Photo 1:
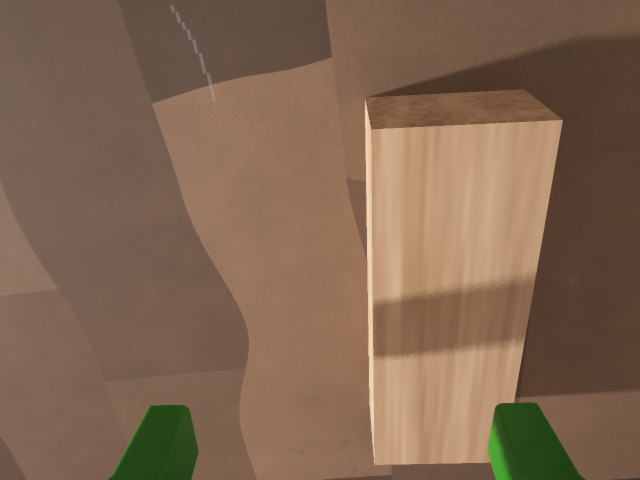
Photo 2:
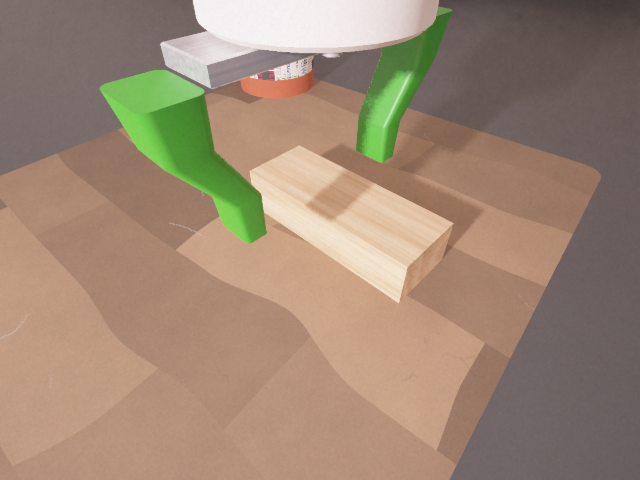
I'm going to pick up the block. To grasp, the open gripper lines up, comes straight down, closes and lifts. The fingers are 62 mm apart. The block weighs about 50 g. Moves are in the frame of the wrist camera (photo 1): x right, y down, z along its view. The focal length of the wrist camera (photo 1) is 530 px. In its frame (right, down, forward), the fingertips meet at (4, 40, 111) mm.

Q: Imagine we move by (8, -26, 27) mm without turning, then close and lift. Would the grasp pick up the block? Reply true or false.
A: false

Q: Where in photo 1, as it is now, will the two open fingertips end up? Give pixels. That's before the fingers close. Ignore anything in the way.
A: (249, 296) and (488, 292)
